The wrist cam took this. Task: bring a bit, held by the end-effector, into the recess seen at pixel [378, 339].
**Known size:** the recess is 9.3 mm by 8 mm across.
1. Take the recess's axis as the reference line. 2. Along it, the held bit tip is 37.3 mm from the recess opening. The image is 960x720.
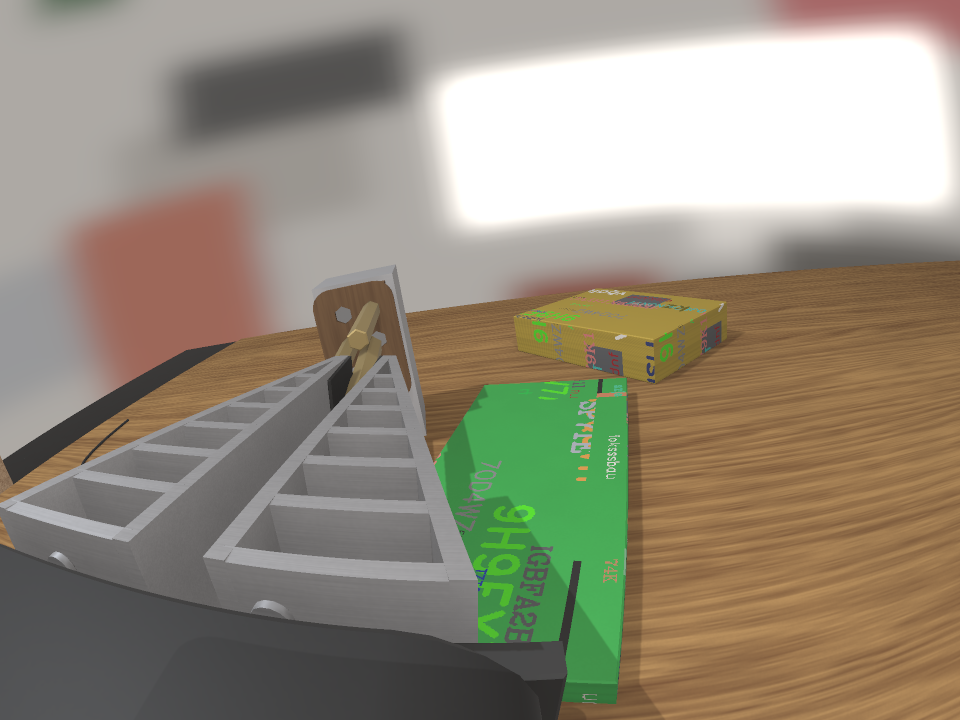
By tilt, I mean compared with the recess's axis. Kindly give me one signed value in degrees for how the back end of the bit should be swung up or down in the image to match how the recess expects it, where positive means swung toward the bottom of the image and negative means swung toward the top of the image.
-2°
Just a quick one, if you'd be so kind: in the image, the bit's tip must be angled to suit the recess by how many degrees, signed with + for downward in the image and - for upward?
+2°
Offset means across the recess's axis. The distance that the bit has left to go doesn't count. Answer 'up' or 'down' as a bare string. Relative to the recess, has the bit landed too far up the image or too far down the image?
up
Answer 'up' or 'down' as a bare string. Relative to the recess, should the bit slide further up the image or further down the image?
down
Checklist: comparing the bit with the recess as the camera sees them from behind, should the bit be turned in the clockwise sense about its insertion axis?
No
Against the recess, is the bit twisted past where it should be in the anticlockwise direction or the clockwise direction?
clockwise
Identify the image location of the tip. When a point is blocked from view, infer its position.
(372, 345)
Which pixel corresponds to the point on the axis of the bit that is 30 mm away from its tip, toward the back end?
(365, 370)
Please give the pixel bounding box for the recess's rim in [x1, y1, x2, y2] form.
[369, 331, 386, 348]
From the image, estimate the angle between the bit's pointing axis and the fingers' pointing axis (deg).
7 degrees
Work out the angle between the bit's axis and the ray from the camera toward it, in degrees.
19 degrees
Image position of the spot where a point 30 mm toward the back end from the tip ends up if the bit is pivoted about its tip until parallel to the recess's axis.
(365, 367)
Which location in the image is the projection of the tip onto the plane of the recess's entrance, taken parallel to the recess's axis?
(379, 325)
